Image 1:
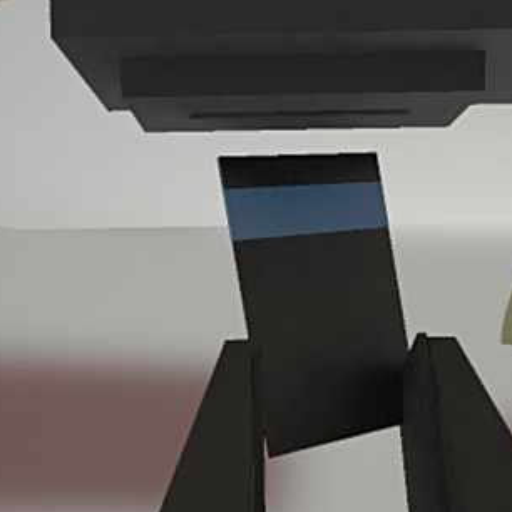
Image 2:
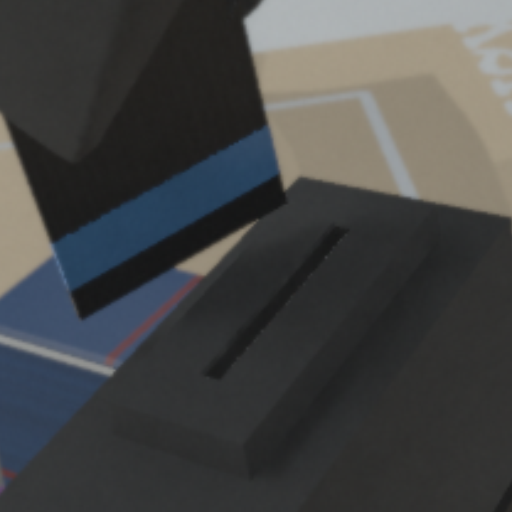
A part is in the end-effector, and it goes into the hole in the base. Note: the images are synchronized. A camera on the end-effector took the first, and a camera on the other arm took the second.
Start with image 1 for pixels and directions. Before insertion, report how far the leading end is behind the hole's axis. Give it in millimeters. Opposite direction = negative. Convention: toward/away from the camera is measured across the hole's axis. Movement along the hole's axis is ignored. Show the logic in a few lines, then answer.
Image 1: leading end at (301, 154), hole at (299, 113)
Image 2: leading end at (184, 258), hole at (280, 295)
Let g be the gap along the axis, d the offset away from image 1's camera, and s the offset to the right in image 1
s ≈ 0.2 mm
In image 1 it looks 4.8 mm out along the axis: 0.97 g + 0.26 d = 4.8
In image 2 it looks -8.4 mm across the axis (right is positive): -0.84 d - 0.55 s = -8.4
Solving: g = 2.3 mm, d = 9.9 mm
Answer: 9.9
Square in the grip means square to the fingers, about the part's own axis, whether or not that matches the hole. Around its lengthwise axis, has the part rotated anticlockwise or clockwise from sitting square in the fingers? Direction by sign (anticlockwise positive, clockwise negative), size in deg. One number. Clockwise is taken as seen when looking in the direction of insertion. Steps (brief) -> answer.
Across its leading end, its midline runs from (219, 156) to (373, 152)
Square in the fingers, that would run from (211, 170) to (390, 139)
So it's rolled about 27° clockwise
Answer: -27
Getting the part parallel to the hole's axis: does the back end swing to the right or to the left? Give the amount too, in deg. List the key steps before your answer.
Leading end at (301, 154)
30 mm back along its center line: (341, 390)
If it were straight, that would be at (303, 392)
The difference has a component of 37.2 px to the right
At about 7.89 px/mm, that's 37.2 / 7.89 = 4.7 mm
Its back end leans asin(4.7 / 30) = 9° that way, so its leading end points to the left
Answer: Left, 9 degrees
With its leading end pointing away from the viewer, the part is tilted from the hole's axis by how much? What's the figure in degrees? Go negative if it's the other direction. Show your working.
If it were straight, the part would be seen about 78° from end-on
It's seen about 75° from end-on
Its back end leans 78 - 75 = 3° toward the viewer, so its leading end points away from the viewer
Answer: 3
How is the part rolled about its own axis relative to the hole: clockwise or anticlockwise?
Clockwise
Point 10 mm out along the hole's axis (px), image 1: (300, 205)
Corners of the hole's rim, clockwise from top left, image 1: (190, 113), (409, 109), (406, 113), (191, 117)
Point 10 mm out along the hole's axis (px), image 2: (264, 206)
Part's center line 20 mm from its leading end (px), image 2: (135, 96)
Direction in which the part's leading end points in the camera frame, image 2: [0.22, 0.76, 0.61]
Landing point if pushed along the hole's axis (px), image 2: (188, 278)
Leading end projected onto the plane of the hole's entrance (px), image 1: (301, 135)
